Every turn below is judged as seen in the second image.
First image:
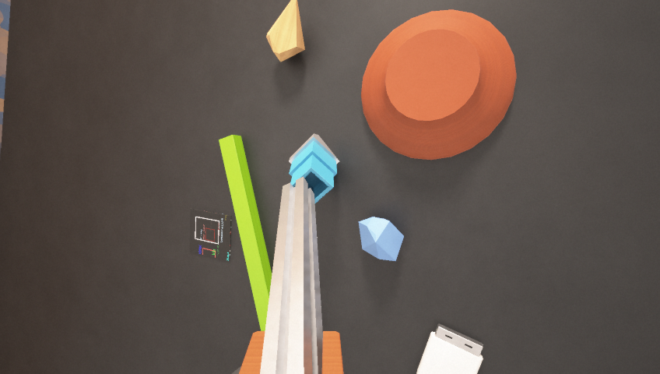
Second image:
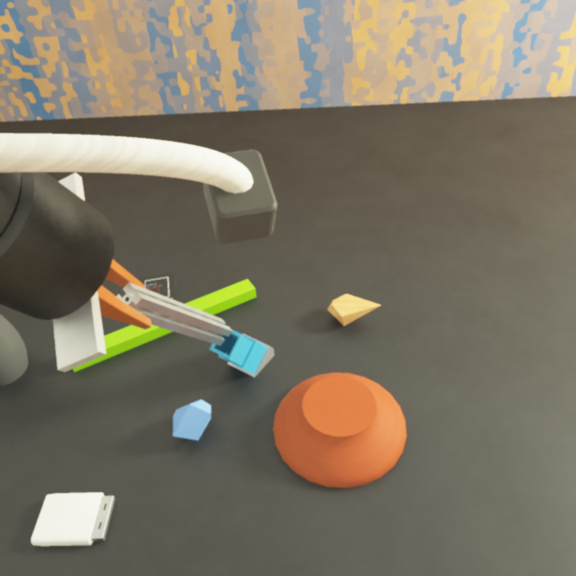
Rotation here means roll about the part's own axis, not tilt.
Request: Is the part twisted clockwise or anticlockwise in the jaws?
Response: anticlockwise
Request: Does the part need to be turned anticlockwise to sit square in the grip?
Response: no
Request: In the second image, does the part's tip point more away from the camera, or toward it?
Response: away
